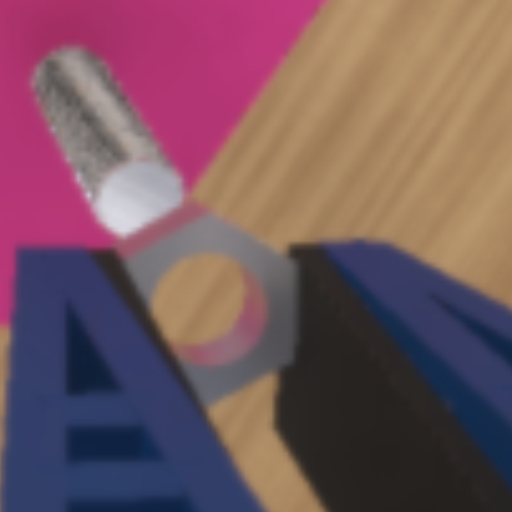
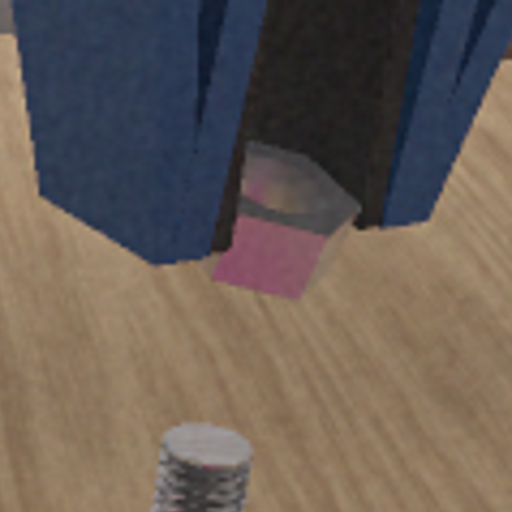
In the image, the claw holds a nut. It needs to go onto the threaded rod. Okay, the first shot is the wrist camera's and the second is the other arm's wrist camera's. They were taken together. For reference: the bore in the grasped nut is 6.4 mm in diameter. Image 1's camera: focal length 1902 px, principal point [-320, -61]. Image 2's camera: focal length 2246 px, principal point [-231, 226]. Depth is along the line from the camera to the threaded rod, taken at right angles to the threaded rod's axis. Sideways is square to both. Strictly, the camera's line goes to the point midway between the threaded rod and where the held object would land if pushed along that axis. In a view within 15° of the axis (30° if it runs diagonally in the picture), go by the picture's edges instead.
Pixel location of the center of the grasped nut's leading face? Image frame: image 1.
[190, 291]
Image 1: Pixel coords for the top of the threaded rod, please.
[140, 200]
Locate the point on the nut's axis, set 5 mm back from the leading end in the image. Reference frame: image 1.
[208, 309]
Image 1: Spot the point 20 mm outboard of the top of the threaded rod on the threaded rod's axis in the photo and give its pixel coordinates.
[231, 351]
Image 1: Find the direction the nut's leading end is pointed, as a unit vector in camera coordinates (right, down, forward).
[0.06, -0.02, 1.00]
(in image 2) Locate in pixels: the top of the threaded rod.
[207, 442]
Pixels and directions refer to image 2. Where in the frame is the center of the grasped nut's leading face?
[245, 250]
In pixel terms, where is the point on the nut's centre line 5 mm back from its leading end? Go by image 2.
[274, 185]
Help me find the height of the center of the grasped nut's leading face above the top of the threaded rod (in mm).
13 mm
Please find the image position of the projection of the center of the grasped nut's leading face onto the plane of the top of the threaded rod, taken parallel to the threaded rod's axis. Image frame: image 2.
[217, 443]
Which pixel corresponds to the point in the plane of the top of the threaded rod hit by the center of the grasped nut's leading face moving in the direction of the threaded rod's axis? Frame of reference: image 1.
[133, 195]
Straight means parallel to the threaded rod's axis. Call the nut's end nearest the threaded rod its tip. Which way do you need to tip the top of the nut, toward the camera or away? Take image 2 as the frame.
away
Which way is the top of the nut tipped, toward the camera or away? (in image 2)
toward
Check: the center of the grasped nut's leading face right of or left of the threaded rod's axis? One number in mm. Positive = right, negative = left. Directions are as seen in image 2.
+1
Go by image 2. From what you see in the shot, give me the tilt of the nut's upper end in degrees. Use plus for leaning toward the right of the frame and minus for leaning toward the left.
14°
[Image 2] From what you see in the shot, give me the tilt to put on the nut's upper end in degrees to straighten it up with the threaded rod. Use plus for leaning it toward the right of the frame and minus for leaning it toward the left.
-14°
